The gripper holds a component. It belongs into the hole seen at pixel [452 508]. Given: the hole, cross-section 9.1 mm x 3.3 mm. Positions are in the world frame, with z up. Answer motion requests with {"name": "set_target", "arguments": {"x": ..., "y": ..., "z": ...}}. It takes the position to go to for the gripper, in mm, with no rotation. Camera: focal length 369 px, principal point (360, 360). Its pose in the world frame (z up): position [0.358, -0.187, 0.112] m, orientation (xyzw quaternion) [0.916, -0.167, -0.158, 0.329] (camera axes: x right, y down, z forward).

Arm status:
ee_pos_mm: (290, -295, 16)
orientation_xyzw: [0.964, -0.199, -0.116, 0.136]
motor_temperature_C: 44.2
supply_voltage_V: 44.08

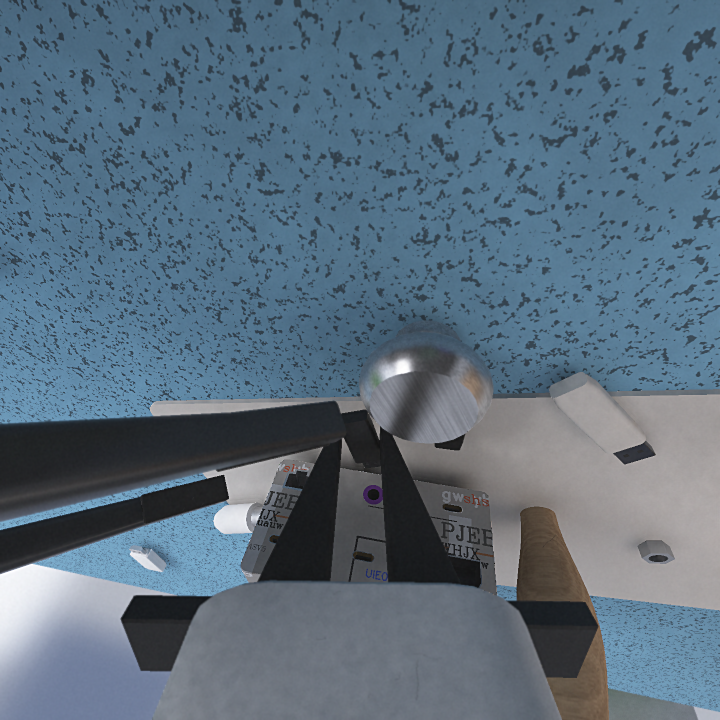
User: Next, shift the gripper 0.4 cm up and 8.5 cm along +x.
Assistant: {"name": "set_target", "arguments": {"x": 375, "y": -295, "z": 20}}
